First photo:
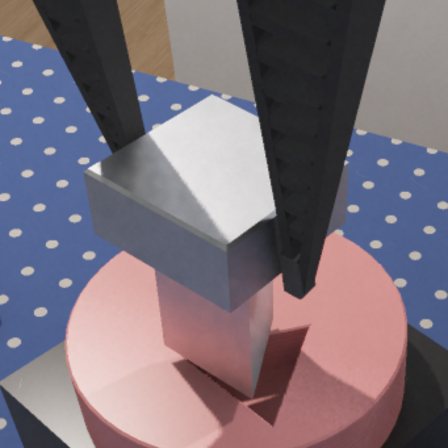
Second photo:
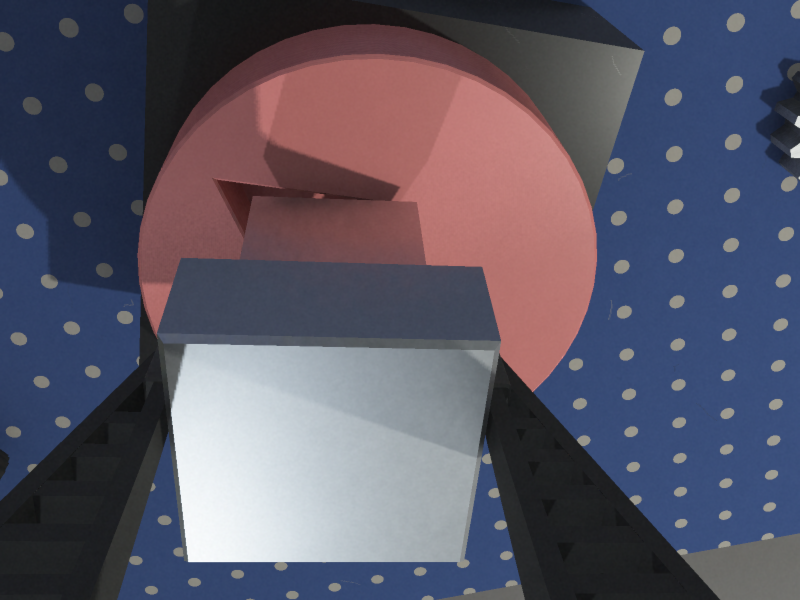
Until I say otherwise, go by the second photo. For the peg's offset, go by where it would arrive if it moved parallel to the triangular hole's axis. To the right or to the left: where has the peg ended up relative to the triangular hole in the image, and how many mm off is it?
To the right, 6.7 mm
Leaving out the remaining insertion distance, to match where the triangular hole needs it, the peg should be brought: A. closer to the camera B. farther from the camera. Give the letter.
B
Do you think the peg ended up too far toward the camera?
Yes
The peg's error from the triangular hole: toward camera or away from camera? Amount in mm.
Toward camera, 3.1 mm.
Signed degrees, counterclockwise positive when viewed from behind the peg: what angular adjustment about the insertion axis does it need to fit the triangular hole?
-7
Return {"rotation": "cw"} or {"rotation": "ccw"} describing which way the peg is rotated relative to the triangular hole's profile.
{"rotation": "ccw"}
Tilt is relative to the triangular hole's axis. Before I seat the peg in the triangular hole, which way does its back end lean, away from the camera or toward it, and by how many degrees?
Away from the camera, by 3 degrees.
